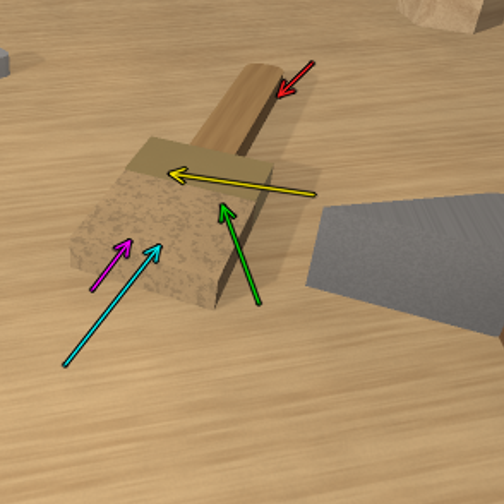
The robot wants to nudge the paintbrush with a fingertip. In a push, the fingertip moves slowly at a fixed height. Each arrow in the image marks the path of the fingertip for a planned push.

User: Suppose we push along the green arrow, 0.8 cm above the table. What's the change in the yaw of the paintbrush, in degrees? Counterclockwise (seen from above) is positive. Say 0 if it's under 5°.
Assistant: -9
